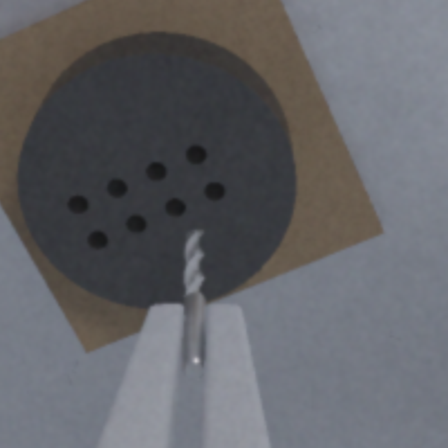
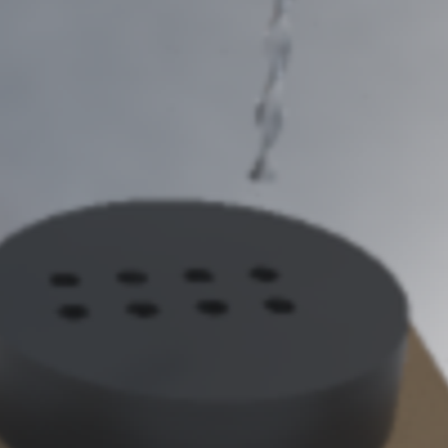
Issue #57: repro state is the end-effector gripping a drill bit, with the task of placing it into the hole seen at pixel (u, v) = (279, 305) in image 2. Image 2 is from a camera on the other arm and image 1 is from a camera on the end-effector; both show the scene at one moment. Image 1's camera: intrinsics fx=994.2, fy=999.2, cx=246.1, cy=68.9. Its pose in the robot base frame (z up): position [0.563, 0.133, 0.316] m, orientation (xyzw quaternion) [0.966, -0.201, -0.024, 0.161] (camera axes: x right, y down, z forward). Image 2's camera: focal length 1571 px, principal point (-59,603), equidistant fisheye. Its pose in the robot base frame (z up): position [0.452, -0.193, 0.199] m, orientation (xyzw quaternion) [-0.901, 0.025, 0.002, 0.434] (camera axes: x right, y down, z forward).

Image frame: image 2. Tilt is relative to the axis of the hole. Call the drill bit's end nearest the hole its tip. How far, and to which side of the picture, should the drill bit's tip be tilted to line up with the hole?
2° to the right

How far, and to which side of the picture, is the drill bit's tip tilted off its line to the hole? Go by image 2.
2° to the left

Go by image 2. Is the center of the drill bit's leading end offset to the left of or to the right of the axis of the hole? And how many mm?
Left, 5 mm
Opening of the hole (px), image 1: (214,191)
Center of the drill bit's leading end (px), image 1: (194,233)
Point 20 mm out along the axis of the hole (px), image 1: (213,227)
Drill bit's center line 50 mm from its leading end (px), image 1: (194,351)
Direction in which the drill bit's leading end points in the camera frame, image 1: [-0.05, -0.30, 0.95]
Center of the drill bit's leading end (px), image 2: (261,179)
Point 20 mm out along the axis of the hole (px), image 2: (290,194)
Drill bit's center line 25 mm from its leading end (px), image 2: (278,29)
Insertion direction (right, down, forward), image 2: [0.02, 0.78, 0.62]
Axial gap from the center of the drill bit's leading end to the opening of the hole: 22 mm
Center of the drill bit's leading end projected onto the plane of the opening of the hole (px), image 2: (251,302)
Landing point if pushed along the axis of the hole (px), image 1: (197,193)

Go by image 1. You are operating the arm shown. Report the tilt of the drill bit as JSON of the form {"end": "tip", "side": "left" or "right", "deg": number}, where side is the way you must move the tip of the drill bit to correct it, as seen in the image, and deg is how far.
{"end": "tip", "side": "right", "deg": 2}

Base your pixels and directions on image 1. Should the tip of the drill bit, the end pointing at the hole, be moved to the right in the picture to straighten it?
Yes
